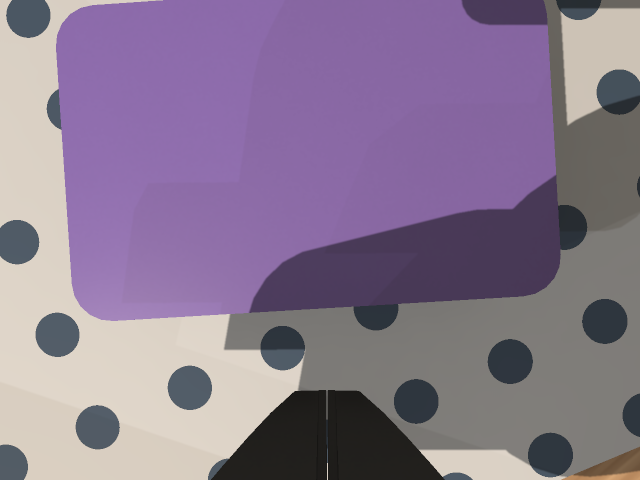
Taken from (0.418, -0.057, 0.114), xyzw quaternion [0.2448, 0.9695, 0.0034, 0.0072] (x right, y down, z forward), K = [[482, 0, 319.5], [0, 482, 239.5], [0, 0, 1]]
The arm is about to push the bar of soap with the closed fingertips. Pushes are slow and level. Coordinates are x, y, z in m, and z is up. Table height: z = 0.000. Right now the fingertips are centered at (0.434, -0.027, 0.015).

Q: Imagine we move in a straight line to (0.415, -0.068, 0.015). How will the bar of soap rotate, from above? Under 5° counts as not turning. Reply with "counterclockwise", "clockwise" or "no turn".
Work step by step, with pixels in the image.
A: The push goes from (326, 397) to (310, 182).
In the image, it goes mostly up.
The center of mass is at (309, 161).
The push's line passes through the center of mass.
Pushing up, through the center of mass, slides it with almost no turn.
Answer: no turn
